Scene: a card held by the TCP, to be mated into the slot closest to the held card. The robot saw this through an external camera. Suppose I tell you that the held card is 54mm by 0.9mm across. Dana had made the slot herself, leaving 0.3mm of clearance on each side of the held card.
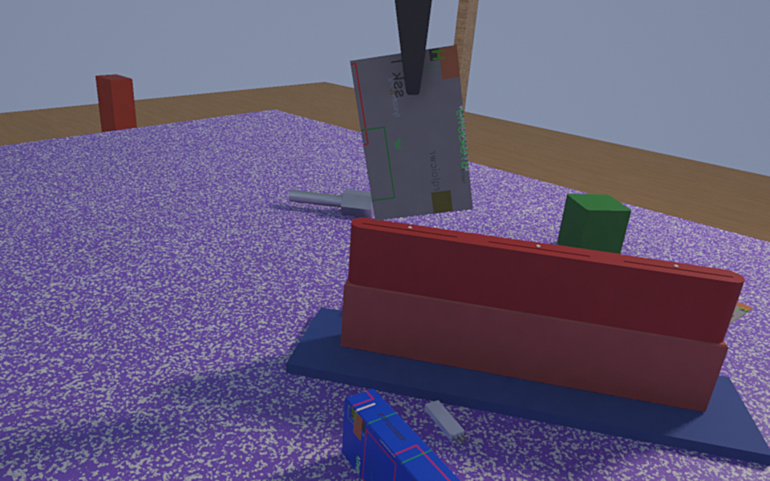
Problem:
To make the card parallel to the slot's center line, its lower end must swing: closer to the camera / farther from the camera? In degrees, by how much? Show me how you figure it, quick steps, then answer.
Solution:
If it were straight, the card would be seen about 69° from end-on
It's seen about 72° from end-on
Its top leans 72 - 69 = 3° farther from the camera, so its lower end points closer to the camera
So: Farther, 3°
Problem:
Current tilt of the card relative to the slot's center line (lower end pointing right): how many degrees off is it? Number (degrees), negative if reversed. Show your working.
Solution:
Lower end at [423, 214]
50 mm back along its center line: [411, 124]
If it were straight, that would be at [433, 124]
The difference has a component of 21.2 px left
At about 1.93 px/mm, that's 21.2 / 1.93 = 11.0 mm
Its top leans asin(11.0 / 50) = 13° that way, so its lower end points right
So: 13
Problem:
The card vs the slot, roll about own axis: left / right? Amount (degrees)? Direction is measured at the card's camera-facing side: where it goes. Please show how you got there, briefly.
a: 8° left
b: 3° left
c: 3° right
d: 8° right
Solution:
Across its lower end, its midline runs from [377, 220] to [470, 209]
Matched to the slot, that would run from [378, 218] to [470, 211]
So it's rolled about 8° right
So: d
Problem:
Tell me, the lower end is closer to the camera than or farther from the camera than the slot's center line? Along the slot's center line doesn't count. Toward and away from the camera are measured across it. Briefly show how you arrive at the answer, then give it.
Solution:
Lower end at [423, 214], slot at [409, 230]
Gap along the axis ≈ 11.9 mm
Pushed straight in, it lands at [421, 234]
Its miss has a component of 3.4 px closer to the camera
Scale that way ≈ 0.67 px/mm
Offset = 3.4 / 0.67 = 5.1 mm
So: Closer
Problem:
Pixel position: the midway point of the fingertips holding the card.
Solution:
[413, 92]
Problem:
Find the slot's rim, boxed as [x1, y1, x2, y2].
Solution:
[363, 223, 455, 237]
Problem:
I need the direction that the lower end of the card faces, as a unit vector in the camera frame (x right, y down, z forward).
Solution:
[0.15, 0.93, 0.34]
